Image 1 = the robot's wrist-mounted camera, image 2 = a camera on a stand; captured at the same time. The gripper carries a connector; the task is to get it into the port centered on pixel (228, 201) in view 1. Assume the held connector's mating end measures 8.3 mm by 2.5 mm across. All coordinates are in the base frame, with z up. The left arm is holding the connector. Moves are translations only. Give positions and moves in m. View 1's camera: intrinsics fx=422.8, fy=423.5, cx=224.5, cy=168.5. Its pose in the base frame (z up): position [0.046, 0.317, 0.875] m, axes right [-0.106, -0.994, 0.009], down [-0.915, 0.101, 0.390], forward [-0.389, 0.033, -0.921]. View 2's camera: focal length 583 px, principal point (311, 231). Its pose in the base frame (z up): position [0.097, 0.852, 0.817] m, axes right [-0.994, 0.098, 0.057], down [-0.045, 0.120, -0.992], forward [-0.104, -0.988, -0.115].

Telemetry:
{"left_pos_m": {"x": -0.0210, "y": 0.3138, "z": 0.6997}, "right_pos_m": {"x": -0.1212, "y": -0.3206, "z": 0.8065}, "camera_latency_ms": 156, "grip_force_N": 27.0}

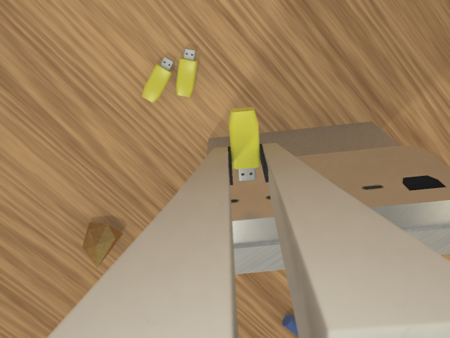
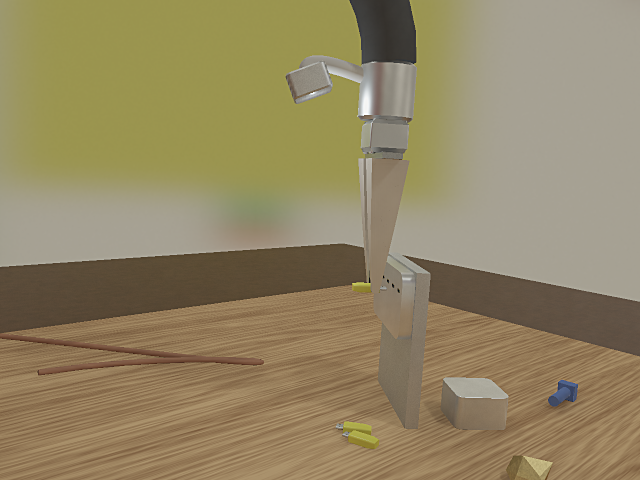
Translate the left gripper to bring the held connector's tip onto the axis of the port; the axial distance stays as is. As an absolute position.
{"x": -0.0210, "y": 0.3232, "z": 0.7000}
